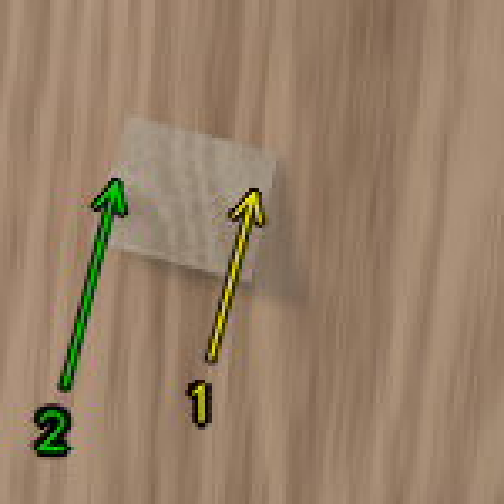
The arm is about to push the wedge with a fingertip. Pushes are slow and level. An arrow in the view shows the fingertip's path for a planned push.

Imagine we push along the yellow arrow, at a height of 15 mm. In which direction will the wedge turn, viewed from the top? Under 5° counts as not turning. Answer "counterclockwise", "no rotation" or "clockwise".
counterclockwise
